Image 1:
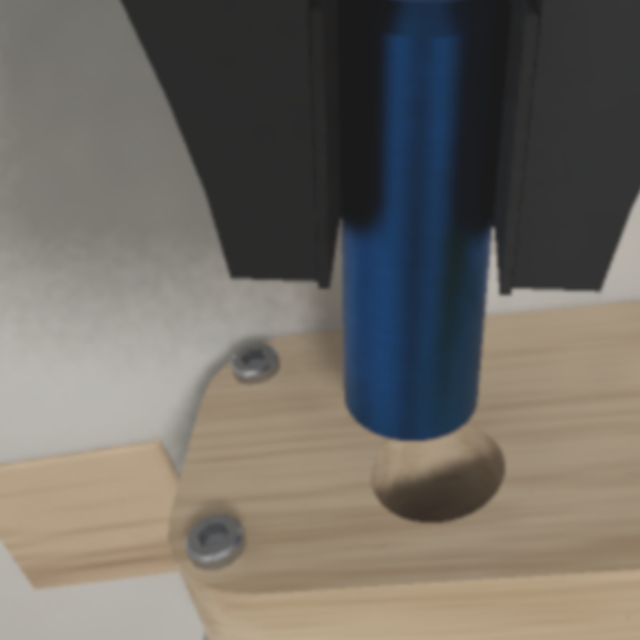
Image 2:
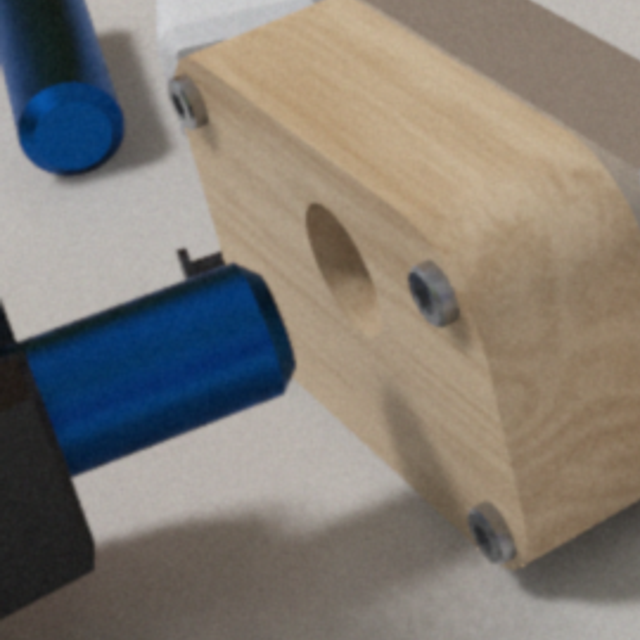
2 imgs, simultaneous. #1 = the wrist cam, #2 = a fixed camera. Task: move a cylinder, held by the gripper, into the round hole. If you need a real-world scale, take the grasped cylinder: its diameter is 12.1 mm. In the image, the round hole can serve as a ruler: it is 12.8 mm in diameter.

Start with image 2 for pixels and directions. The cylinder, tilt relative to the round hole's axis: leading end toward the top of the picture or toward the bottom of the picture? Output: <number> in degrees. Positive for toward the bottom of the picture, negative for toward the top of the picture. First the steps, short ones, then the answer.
Leading end at (277, 321)
10 mm back along its center line: (163, 364)
If it were straight, that would be at (170, 373)
The difference has a component of 10.5 px toward the top of the picture
At about 11.98 px/mm, that's 10.5 / 11.98 = 0.9 mm
Its back end leans asin(0.9 / 10) = 5° that way, so its leading end points toward the bottom of the picture
=> 5

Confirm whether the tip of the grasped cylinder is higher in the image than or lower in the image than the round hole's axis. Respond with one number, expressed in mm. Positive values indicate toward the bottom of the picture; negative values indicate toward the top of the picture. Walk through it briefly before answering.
Leading end at (277, 321), round hole at (342, 269)
Gap along the axis ≈ 7.4 mm
Pushed straight in, it lands at (353, 284)
Its miss has a component of 18.1 px toward the bottom of the picture
Scale that way ≈ 11.5 px/mm
Offset = 18.1 / 11.5 = 1.6 mm
=> 1.6

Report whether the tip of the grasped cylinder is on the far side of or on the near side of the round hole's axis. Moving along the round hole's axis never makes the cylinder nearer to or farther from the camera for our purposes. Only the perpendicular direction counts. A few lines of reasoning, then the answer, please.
Image 2: leading end at (277, 321), round hole at (342, 269)
Image 1: leading end at (410, 407), round hole at (437, 469)
Let g be the gap along the axis, d the offset away from image 2's camera, and s the offset downward in image 2
s ≈ 1.6 mm
In image 2 it looks 6.8 mm out along the axis: 0.96 g + 0.3 d = 6.8
In image 1 it looks -1.4 mm across the axis (right is positive): 0.91 d - 0.43 s = -1.4
Solving: g = 7.3 mm, d = -0.8 mm
=> Near side

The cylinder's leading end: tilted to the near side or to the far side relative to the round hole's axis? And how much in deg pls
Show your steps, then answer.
Leading end at (277, 321)
10 mm back along its center line: (163, 364)
If it were straight, that would be at (170, 373)
The difference has a component of 3.8 px to the far side
At about 2.66 px/mm, that's 3.8 / 2.66 = 1.4 mm
Its back end leans asin(1.4 / 10) = 8° that way, so its leading end points to the near side
=> 8° to the near side
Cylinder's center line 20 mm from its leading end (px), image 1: (416, 223)
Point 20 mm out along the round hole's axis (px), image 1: (406, 303)
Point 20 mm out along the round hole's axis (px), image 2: (131, 371)
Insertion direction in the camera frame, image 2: [0.79, -0.39, 0.47]
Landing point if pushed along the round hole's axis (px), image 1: (421, 464)

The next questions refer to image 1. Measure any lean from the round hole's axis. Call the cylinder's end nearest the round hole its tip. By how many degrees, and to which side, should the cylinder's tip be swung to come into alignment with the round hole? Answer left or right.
10 degrees, right

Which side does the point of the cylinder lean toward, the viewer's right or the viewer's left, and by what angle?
The viewer's left, 10°
